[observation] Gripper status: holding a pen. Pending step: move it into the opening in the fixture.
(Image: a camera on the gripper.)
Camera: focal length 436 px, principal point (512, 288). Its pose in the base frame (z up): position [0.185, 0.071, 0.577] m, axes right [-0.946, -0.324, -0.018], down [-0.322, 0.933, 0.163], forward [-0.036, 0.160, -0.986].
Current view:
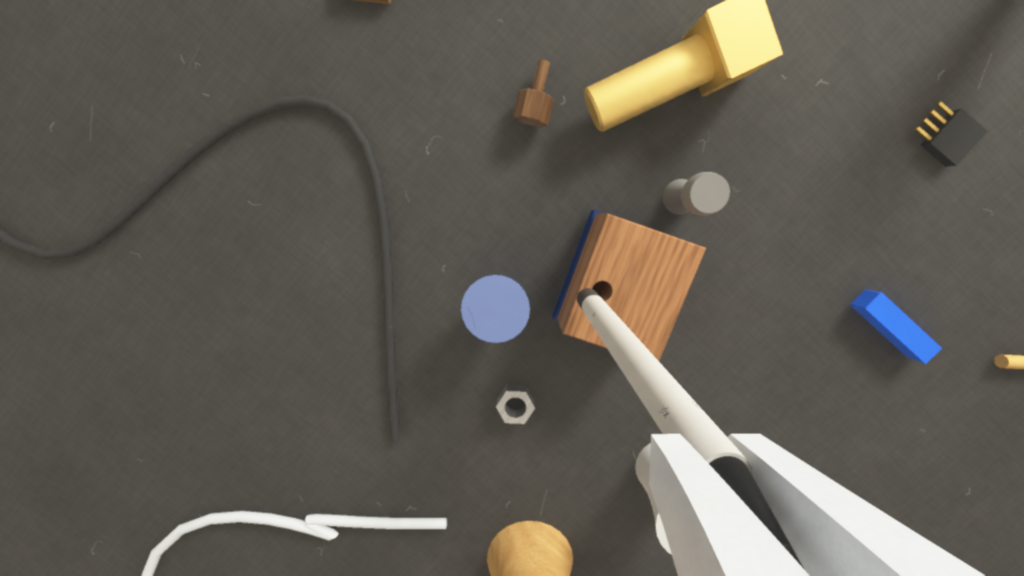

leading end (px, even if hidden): (586, 297)
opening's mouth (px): (602, 291)
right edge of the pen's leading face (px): (594, 297)
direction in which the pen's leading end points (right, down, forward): [-0.02, -0.22, 0.98]
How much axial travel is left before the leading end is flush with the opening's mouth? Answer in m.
Unclear when looking along the axis: about 0.000 to 0.017 m. A look from the side would settle it.
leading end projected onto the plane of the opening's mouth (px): (584, 294)
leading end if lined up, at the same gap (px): (605, 293)
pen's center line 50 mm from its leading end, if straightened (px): (609, 325)
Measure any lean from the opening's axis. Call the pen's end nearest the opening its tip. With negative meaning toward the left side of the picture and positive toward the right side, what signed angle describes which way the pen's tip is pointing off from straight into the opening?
-2.0°
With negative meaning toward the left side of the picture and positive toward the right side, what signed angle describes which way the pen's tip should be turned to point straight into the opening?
+2.0°
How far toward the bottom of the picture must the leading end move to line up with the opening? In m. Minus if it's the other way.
-0.002
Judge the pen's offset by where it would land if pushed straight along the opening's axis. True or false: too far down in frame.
True
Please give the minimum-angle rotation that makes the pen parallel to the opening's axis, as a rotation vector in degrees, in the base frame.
[2, 3, 0]
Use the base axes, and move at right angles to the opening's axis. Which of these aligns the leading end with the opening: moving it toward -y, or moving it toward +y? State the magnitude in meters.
-y, 0.004 m
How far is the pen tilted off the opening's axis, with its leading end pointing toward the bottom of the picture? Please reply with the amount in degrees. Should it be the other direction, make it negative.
-3.1
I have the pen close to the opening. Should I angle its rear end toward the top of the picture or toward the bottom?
Top
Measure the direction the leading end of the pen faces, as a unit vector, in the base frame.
[0.05, -0.04, -1.00]
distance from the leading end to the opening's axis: 0.008 m
